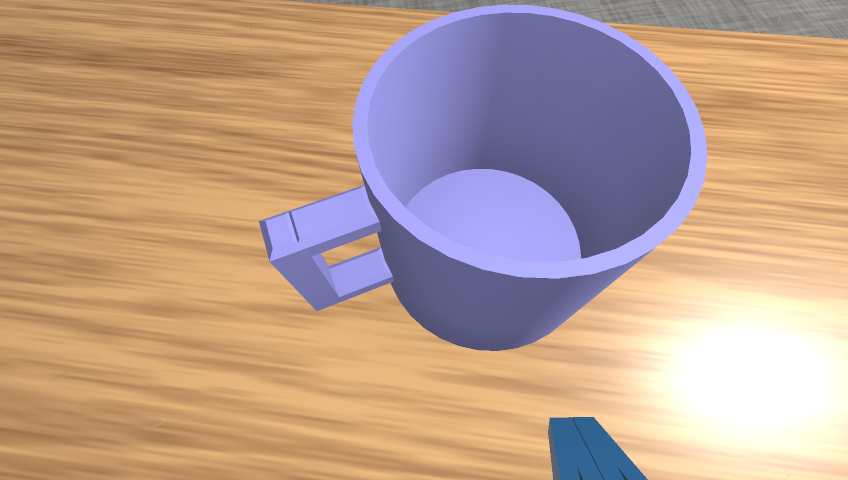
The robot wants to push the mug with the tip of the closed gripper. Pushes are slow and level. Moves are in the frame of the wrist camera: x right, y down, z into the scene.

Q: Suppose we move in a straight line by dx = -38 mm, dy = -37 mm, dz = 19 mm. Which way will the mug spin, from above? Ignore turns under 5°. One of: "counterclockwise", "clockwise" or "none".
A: clockwise

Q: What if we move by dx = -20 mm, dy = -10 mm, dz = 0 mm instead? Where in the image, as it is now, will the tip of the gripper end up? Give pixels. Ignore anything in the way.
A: (477, 379)

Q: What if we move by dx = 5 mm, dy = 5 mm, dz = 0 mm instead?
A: (594, 449)

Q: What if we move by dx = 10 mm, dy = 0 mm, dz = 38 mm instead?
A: (556, 367)

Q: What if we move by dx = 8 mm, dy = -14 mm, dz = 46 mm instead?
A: (542, 316)

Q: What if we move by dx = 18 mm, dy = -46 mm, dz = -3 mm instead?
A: (666, 205)

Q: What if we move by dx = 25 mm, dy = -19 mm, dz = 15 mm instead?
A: (651, 321)

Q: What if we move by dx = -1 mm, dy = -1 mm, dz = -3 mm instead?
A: (570, 426)
